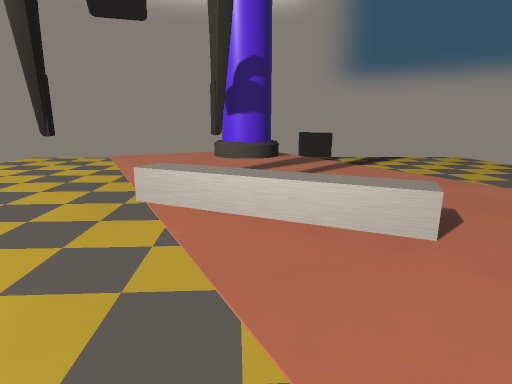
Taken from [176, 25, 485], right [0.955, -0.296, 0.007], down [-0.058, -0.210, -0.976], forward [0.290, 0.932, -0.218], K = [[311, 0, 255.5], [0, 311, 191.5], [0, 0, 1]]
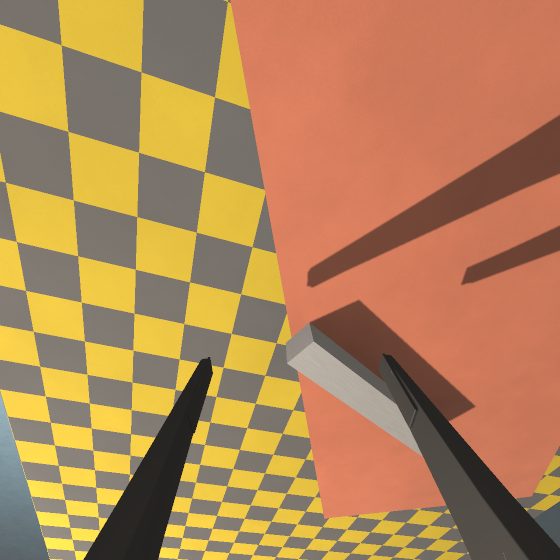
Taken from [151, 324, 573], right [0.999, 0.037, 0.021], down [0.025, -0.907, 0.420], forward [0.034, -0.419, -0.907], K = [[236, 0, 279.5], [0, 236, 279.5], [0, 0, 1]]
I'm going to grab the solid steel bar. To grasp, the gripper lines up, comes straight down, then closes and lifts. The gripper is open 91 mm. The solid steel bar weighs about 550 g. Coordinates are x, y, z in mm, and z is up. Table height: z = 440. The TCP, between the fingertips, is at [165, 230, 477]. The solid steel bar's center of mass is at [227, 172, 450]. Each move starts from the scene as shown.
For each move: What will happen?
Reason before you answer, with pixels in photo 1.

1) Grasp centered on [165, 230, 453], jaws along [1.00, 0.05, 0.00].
Open fingertips: [58, 178] and [213, 170]
Their height above the table: 13 mm
Way in: clear.
The fingers overlap it by 7 mm from their tips.
They only catch its edge, so the first finger pushes it aside.
Answer: A finger catches its edge, and pushes it aside.

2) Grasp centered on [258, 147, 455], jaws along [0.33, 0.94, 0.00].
Open fingertips: [383, 218] and [328, 173]
Their height above the table: 15 mm
Way in: clear.
The fingers overlap it by 4 mm from their tips.
Width at the pads: 29 mm
Once gripped, the pads press on it about 20° from head-on.
Weight: about 550 g
Center of mass: [266, 192], 40 mm horizontally from the middle of where it's gripped
That's more twist than the pads can resist.
Answer: It swings in the fingers, since they grip too far from its center of mass.

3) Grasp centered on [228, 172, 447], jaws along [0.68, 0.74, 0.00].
Open fingertips: [221, 224] and [296, 183]
Their height above the table: 7 mm
Way in: clear.
The fingers overlap it by 13 mm from their tips.
Width at the pads: 23 mm
Once gripped, the pads press on it head-on.
Weight: about 550 g
Center of mass: [266, 192], 1 mm horizontally from the middle of where it's gripped
The pads can hold that.
Answer: It's held firmly, and lifts cleanly.
